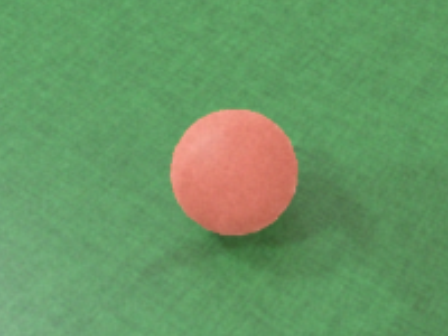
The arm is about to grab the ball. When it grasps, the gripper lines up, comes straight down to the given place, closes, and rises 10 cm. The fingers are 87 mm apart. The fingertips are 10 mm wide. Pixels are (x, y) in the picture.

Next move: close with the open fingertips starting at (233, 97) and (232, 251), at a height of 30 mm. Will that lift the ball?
Yes
